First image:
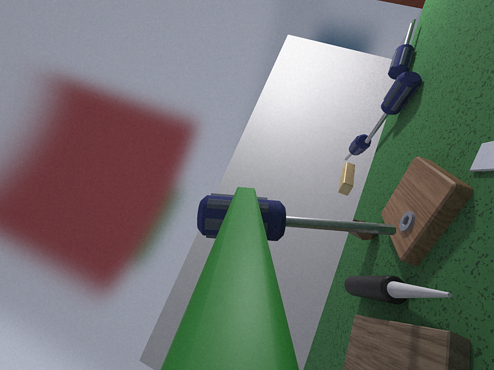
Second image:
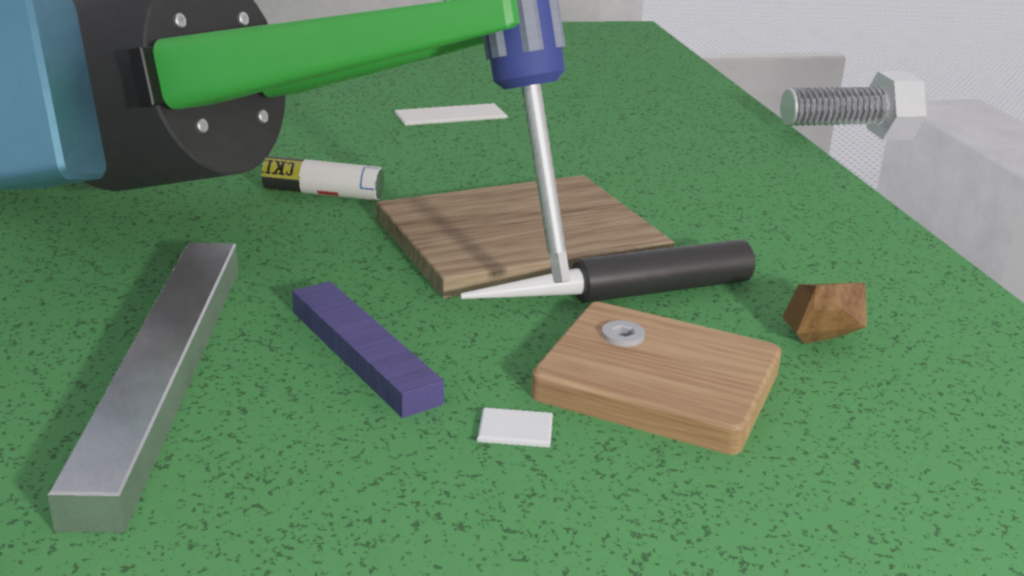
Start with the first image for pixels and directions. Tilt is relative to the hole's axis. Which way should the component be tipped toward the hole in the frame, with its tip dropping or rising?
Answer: dropping
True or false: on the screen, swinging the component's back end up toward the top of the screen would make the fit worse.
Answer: False
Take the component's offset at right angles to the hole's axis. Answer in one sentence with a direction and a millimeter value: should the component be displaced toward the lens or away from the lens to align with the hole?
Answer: It should be displaced 21 mm away from the lens.
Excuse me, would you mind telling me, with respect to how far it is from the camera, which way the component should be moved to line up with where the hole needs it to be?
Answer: Farther from the camera
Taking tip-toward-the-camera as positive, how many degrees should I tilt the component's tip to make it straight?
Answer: 13 degrees
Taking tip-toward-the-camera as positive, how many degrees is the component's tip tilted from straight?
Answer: -13 degrees
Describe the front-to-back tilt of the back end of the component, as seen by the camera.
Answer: Leaning toward the camera
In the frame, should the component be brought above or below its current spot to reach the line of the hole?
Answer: Above
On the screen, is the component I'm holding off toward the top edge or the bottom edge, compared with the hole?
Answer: bottom
